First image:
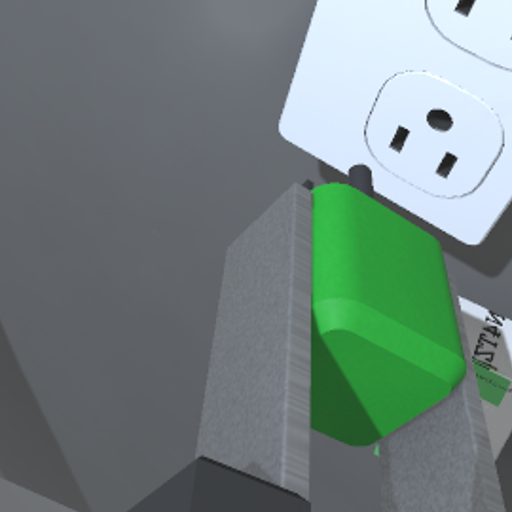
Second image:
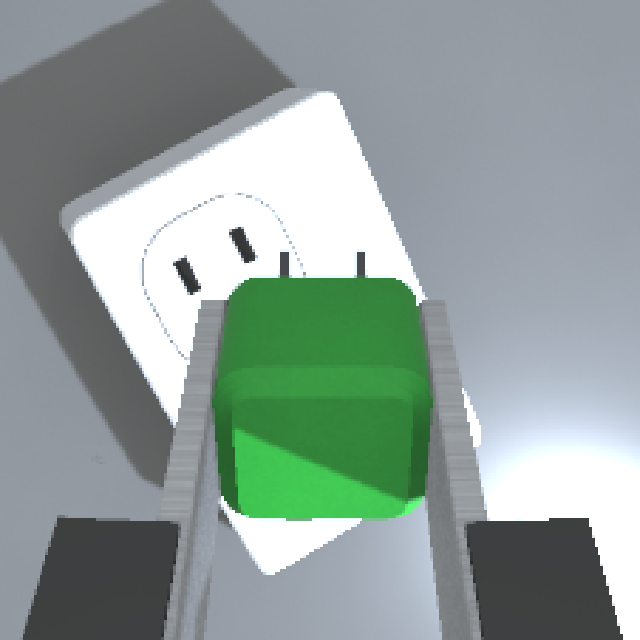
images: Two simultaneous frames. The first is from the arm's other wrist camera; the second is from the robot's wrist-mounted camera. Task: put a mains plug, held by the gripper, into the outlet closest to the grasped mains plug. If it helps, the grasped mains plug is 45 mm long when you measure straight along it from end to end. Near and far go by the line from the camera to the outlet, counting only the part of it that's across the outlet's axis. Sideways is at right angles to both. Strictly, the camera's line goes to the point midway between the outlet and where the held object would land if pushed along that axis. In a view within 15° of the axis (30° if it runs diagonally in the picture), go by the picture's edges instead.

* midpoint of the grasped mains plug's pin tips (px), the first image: (340, 188)
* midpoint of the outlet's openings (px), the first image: (430, 137)
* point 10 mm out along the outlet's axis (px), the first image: (416, 162)
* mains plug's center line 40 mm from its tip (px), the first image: (348, 364)
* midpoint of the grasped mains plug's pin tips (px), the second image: (322, 291)
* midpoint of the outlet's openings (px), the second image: (226, 282)
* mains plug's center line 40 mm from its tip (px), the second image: (322, 440)
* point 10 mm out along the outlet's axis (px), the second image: (239, 293)
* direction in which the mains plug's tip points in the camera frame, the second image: [0.00, -0.47, 0.88]
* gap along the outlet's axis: 29.1 mm
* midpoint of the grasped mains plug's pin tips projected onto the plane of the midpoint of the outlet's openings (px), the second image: (272, 259)
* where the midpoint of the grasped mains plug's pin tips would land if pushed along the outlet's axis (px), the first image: (392, 114)
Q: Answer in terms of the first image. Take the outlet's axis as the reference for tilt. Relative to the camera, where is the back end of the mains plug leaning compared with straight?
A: Toward the camera
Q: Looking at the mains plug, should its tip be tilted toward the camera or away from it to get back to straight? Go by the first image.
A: toward
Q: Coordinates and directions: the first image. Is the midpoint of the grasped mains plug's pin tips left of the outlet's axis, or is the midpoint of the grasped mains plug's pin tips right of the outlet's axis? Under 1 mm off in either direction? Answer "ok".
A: left
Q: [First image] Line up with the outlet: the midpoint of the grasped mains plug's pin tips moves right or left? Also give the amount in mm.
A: right, 10.5 mm
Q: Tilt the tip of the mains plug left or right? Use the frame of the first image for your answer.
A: Right
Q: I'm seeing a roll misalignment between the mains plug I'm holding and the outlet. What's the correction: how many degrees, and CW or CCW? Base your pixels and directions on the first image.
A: 22° CCW
